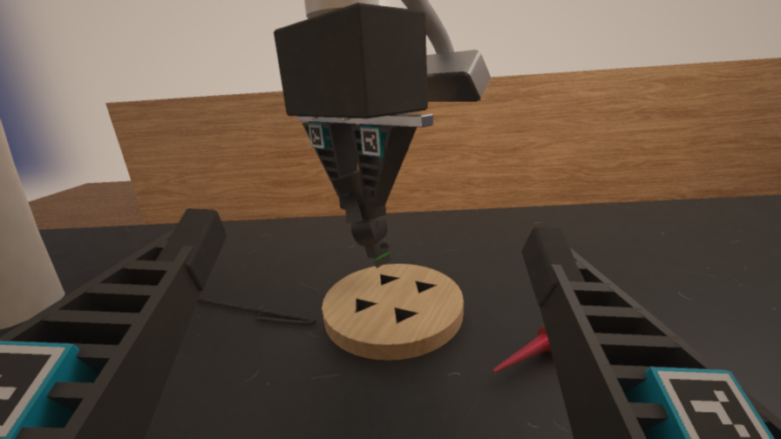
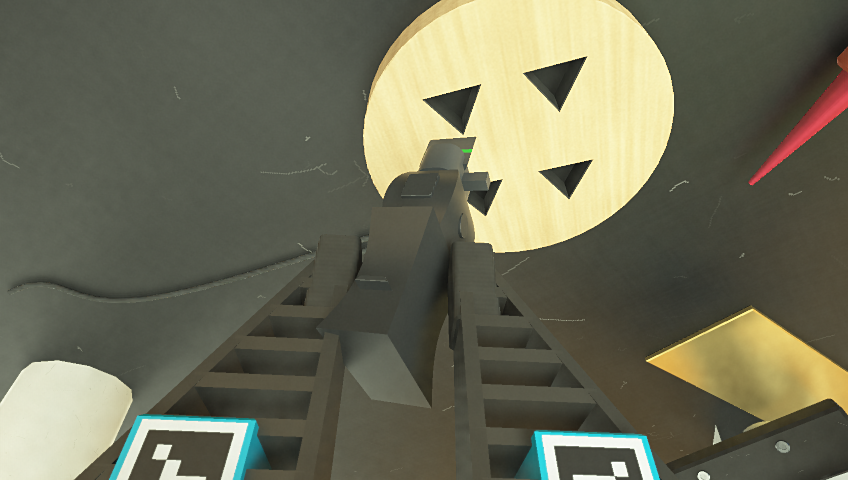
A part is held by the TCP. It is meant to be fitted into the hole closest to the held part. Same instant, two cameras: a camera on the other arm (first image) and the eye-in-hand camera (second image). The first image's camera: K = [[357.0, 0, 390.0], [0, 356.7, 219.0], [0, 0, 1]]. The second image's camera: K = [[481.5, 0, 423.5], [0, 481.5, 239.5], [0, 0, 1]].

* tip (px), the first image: [381, 263]
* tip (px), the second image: [456, 149]
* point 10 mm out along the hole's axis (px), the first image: [386, 267]
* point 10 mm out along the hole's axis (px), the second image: [456, 125]
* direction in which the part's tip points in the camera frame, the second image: [0.26, -0.74, 0.62]
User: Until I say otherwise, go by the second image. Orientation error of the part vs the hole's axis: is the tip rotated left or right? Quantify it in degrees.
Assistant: 15 degrees right
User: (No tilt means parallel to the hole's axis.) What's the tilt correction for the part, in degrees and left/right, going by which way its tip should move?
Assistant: 15° left
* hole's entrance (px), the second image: [455, 107]
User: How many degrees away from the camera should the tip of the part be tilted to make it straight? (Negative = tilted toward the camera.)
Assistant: 3°
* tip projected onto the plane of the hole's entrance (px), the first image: [382, 281]
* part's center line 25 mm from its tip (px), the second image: [434, 211]
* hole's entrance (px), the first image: [387, 279]
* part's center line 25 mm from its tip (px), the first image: [371, 232]
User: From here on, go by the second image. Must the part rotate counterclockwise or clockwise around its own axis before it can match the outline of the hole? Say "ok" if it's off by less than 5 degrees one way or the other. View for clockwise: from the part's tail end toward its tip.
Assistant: ok
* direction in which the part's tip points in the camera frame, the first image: [0.29, 0.93, 0.23]
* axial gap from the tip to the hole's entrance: 15.1 mm
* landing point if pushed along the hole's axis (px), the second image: [454, 120]
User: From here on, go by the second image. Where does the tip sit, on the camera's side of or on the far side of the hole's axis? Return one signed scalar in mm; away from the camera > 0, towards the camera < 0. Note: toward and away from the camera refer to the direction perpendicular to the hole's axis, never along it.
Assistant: +4.5
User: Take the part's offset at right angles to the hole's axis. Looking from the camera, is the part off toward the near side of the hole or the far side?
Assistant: Far side
